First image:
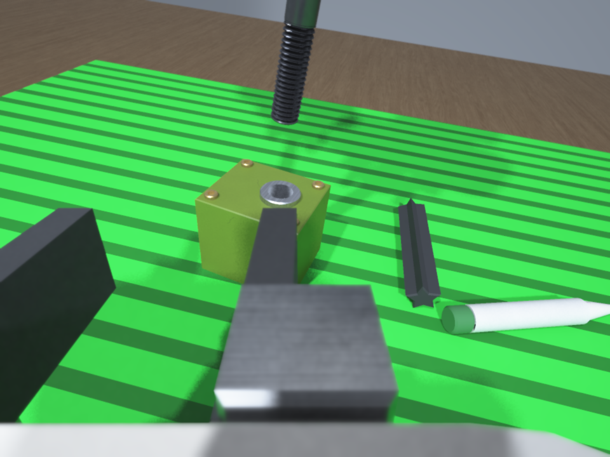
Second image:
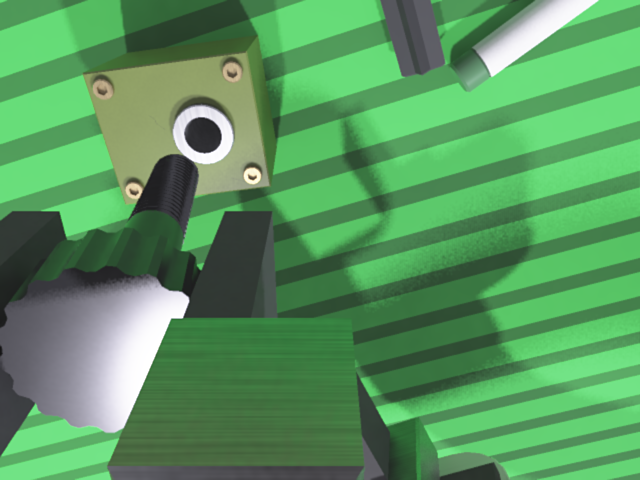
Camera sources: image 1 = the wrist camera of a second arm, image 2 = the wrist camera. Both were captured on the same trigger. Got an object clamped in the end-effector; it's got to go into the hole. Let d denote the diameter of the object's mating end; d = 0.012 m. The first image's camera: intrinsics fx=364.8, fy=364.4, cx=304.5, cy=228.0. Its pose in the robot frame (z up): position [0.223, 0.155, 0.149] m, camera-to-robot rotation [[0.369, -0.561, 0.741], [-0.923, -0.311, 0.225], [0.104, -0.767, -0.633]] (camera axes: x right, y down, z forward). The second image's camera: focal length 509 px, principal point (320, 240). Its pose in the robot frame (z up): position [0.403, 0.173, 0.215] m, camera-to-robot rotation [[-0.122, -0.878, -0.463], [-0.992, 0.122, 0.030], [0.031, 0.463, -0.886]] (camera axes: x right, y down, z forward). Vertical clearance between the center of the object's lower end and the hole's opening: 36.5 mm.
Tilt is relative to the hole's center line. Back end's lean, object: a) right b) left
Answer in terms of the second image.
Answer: a
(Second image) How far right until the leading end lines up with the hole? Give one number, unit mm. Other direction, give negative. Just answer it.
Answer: +1
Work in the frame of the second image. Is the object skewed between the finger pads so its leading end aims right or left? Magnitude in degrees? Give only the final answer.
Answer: left, 7°
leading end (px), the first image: (284, 118)
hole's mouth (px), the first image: (280, 191)
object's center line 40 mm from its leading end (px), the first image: (301, 13)
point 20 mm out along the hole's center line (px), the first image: (283, 154)
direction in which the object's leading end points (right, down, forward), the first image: [-0.19, 0.73, 0.65]
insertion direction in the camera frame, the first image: [-0.10, 0.77, 0.63]
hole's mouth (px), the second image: (203, 135)
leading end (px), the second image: (176, 174)
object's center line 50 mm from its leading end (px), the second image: (142, 269)
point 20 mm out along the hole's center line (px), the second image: (191, 154)
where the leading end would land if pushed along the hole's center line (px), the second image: (200, 135)
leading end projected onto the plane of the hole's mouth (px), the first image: (279, 190)
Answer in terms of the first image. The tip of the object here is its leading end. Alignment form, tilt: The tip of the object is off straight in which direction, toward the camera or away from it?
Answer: The tip is off straight by 2° away from the camera.
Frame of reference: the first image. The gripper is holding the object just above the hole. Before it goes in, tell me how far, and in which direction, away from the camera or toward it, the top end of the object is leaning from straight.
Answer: 2 degrees, toward the camera
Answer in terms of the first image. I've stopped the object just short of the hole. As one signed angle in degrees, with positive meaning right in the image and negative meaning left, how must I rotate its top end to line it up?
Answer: -5°
